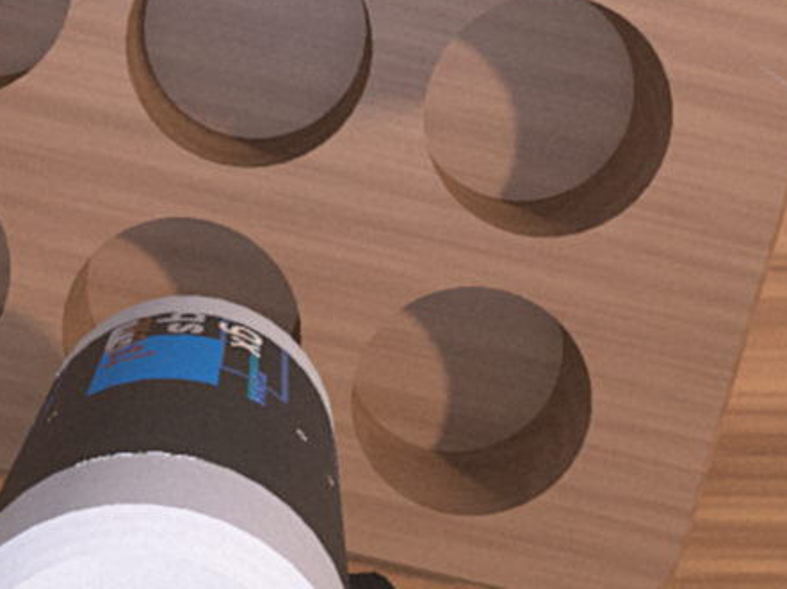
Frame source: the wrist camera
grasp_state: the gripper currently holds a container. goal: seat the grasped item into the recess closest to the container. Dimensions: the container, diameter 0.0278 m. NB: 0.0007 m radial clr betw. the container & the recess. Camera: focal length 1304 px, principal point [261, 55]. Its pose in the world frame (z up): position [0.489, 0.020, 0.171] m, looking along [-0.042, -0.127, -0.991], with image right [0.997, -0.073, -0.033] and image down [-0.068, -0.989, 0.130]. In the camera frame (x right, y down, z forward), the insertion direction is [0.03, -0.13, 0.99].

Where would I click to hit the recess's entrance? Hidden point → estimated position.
[181, 334]
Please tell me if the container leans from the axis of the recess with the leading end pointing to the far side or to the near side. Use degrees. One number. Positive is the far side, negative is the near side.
1
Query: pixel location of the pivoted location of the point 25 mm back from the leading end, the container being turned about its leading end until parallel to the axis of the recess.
[161, 561]
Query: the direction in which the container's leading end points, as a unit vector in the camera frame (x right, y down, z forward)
[0.02, -0.11, 0.99]
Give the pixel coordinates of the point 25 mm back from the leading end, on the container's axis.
[166, 555]
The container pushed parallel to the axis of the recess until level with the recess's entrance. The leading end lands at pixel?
[212, 320]
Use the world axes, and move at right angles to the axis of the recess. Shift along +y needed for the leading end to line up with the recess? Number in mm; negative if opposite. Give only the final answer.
-1.4
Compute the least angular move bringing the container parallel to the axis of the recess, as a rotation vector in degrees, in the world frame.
[1, -1, 0]
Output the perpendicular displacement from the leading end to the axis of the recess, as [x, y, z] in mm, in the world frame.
[-3.9, -1.4, 0.0]
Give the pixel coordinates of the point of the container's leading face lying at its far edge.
[162, 541]
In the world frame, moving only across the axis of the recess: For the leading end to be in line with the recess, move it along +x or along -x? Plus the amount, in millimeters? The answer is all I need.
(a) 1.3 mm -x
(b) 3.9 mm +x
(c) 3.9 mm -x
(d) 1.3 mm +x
c
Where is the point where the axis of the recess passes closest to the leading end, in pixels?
[150, 444]
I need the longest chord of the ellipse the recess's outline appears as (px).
240 px
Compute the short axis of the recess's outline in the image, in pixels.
229 px
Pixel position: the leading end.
[189, 428]
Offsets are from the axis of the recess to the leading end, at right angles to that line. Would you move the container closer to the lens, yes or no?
No
